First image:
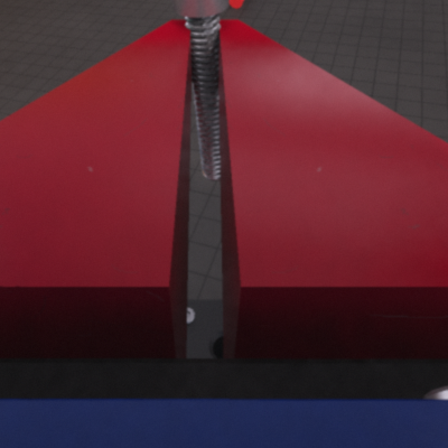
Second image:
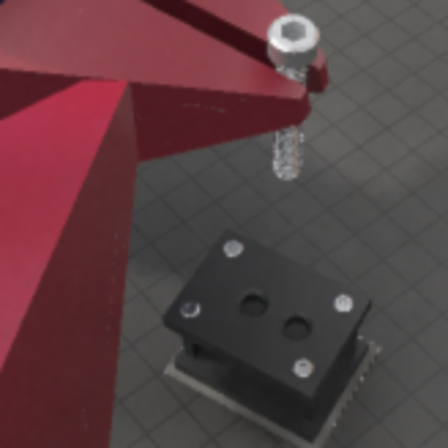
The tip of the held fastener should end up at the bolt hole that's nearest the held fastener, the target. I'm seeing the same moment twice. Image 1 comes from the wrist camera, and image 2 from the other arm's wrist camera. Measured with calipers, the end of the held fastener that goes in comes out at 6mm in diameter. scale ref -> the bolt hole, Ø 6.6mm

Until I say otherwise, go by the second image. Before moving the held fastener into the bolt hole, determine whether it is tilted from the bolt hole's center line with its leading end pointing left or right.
left
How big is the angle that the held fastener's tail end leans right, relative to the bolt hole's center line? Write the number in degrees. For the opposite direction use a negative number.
3
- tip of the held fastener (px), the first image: [216, 171]
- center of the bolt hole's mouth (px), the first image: [224, 346]
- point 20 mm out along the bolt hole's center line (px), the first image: [222, 307]
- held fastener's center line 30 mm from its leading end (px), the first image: [204, 42]
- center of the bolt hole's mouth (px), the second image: [296, 325]
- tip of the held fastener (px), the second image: [286, 168]
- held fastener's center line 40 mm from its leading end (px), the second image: [293, 40]
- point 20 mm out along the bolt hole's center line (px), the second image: [294, 287]
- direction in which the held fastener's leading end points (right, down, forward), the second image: [-0.03, 0.60, 0.80]
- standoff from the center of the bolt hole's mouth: 71 mm
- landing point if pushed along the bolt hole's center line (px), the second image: [295, 324]
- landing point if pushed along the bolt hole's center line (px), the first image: [224, 347]
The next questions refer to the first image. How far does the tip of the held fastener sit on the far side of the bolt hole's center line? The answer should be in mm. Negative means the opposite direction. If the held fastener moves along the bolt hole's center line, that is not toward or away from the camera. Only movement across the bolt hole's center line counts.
0
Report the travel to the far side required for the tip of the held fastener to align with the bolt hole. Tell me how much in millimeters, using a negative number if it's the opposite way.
0
